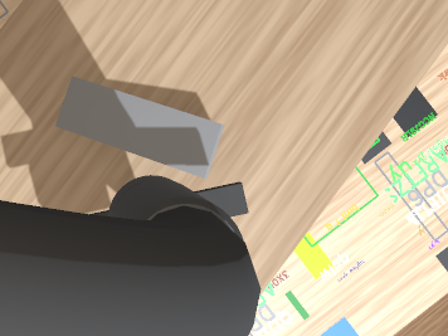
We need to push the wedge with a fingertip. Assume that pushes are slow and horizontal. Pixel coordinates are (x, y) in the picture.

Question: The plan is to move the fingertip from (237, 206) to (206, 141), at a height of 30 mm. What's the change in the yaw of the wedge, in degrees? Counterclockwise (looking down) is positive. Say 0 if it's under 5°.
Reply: 11

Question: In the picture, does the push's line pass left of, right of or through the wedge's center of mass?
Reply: Right of it

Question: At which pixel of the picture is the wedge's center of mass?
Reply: (156, 132)

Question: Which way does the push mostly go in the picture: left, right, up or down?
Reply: up
